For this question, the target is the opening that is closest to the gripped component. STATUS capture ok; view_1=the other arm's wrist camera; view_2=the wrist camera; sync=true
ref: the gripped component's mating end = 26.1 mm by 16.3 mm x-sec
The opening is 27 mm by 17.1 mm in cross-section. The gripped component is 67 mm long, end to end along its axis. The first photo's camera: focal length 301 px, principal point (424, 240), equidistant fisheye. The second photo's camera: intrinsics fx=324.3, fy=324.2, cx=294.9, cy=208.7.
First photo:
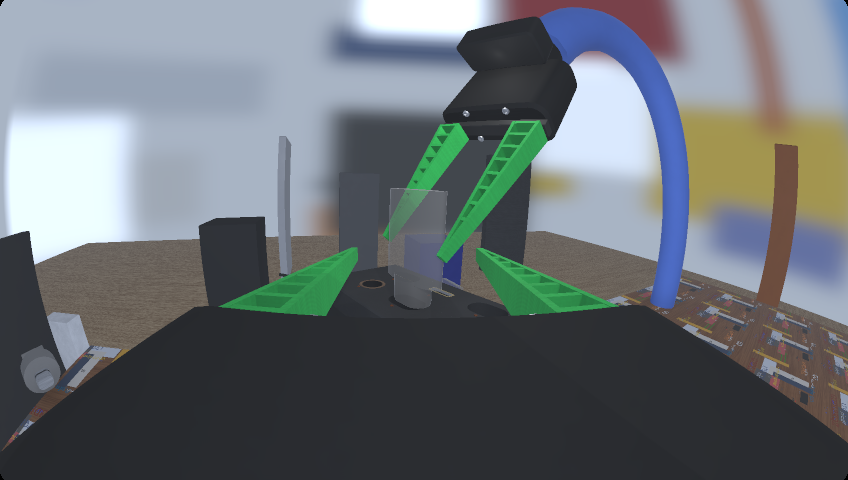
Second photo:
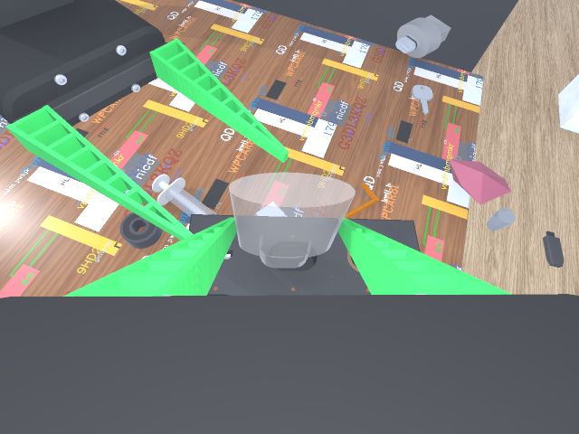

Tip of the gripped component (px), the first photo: (412, 301)
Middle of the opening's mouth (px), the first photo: (406, 301)
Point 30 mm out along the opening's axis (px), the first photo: (408, 255)
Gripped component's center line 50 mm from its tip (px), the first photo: (415, 218)
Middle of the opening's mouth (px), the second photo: (292, 255)
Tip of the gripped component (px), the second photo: (283, 254)
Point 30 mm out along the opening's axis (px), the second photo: (297, 233)
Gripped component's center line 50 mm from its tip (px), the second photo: (289, 210)
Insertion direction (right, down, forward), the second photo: [-0.08, 0.48, 0.87]
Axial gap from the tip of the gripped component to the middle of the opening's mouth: 2.3 mm
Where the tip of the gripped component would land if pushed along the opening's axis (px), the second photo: (283, 255)
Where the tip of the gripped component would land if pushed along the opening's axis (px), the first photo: (412, 304)
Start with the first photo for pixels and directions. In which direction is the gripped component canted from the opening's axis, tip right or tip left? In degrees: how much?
0°
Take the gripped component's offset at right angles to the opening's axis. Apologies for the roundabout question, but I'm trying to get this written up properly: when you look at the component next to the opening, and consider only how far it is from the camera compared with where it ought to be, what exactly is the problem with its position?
It's too close to the camera
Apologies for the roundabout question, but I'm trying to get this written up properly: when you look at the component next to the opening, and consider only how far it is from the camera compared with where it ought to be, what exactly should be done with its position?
Move it farther from the camera
